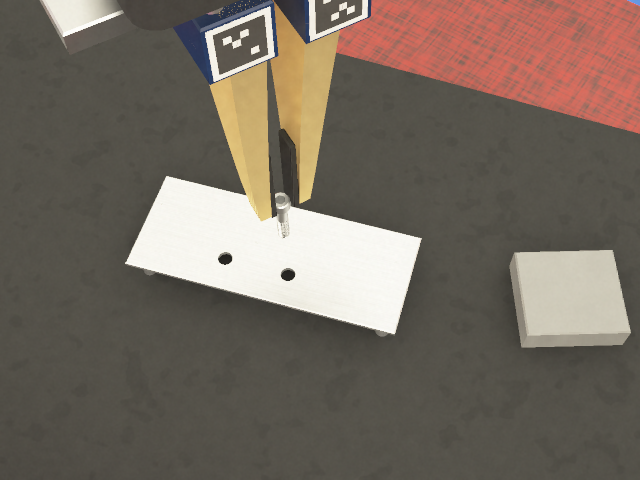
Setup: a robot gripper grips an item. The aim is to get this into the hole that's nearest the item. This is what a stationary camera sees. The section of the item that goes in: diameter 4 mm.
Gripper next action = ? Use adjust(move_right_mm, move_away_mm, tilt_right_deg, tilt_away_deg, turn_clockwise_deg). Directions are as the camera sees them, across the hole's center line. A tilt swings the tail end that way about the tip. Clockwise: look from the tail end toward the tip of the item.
adjust(0.0, 0.0, 0, 0, 0)

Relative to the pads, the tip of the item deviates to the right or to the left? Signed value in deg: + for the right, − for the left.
0.4
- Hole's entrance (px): (287, 274)
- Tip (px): (283, 233)
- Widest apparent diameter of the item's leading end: 12 px
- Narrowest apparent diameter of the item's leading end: 10 px
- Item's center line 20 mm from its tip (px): (280, 201)
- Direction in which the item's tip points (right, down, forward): [0.01, 0.50, 0.87]

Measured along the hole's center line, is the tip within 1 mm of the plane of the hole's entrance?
No
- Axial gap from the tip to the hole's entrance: 29 mm
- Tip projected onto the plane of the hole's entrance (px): (288, 274)
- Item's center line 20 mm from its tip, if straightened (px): (280, 200)
